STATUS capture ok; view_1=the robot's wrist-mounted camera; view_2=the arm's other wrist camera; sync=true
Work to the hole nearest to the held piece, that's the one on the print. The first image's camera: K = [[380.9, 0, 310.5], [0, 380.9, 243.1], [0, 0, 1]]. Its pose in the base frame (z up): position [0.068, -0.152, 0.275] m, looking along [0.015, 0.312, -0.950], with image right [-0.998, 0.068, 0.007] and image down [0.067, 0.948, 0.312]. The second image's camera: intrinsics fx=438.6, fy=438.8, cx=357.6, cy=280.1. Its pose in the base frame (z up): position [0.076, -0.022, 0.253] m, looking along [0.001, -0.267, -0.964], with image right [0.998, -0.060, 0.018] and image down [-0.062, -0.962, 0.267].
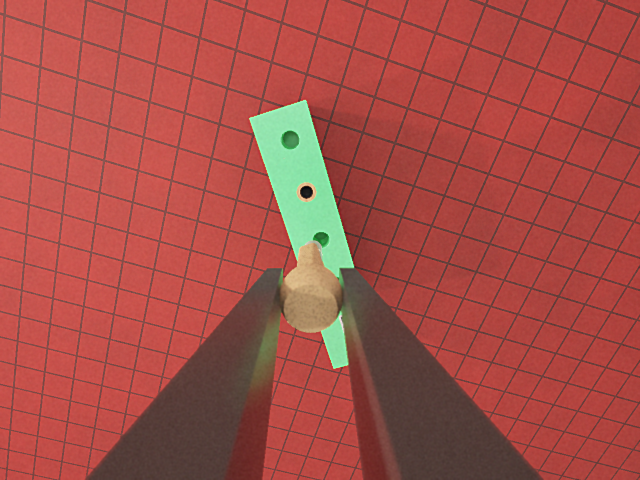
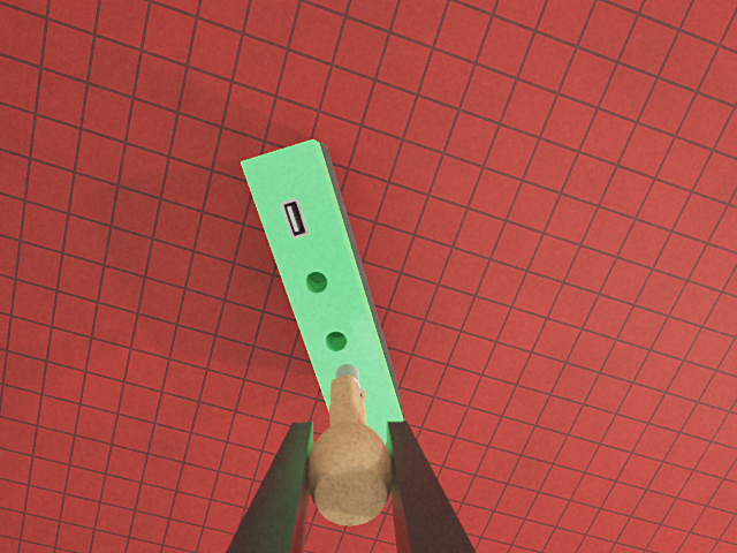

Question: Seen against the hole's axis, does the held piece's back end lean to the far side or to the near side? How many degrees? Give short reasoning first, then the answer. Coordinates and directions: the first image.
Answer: Leading end at [312, 248]
50 mm back along its center line: [311, 296]
If it were straight, that would be at [314, 298]
The difference has a component of 1.5 px to the near side
At about 2.75 px/mm, that's 1.5 / 2.75 = 0.5 mm
Its back end leans asin(0.5 / 50) = 1° that way, so its leading end points to the far side
Answer: near side, 1 deg

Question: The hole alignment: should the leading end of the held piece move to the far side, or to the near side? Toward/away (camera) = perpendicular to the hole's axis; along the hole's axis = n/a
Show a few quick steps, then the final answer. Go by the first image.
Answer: The first image: leading end at [312, 248], hole at [321, 240]
The second image: leading end at [346, 373], hole at [335, 341]
Let g be the gap along the axis, d the offset away from the first image's camera, and s the offset to the right in the first image
s ≈ -4.4 mm
In the first image it looks 3.5 mm out along the axis: 0.31 g + 0.95 d + 0.03 s = 3.5
In the second image it looks 11.1 mm out along the axis: 0.4 g - 0.91 d + 0.14 s = 11.1
Solving: g = 21.8 mm, d = -3.3 mm
Answer: far side

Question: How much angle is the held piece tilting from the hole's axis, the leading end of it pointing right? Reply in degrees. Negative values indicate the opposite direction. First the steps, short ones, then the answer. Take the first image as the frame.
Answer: Leading end at [312, 248]
50 mm back along its center line: [311, 296]
If it were straight, that would be at [314, 298]
The difference has a component of 3.4 px left
At about 3.03 px/mm, that's 3.4 / 3.03 = 1.1 mm
Its back end leans asin(1.1 / 50) = 1° that way, so its leading end points right
Answer: 1
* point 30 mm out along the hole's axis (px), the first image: [323, 260]
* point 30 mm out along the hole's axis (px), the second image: [333, 377]
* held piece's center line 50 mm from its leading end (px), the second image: [350, 470]
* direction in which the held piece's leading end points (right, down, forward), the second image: [-0.04, -0.28, 0.96]
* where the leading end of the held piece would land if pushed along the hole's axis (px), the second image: [347, 348]
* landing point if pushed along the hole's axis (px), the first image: [312, 234]

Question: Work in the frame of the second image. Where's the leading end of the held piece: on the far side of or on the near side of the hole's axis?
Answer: far side

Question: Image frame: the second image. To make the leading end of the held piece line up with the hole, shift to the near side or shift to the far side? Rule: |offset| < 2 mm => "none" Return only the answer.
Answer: near side

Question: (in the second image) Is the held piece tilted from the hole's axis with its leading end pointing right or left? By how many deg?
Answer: left, 1 deg
